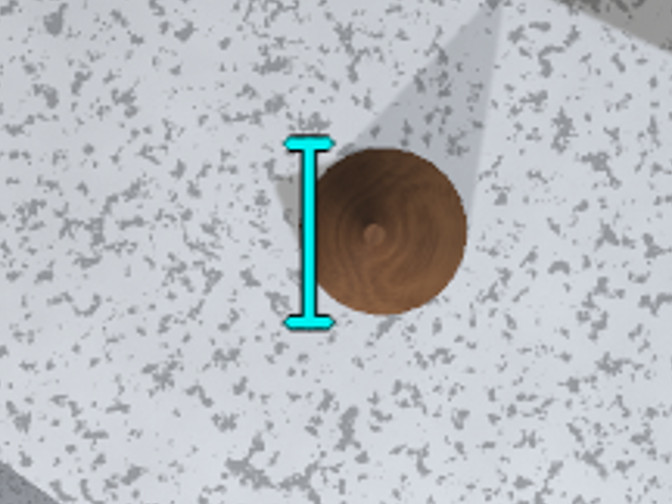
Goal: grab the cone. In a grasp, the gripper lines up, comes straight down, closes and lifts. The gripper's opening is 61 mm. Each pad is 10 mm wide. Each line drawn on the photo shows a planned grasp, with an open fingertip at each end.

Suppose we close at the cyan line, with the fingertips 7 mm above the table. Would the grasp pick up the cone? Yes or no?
No
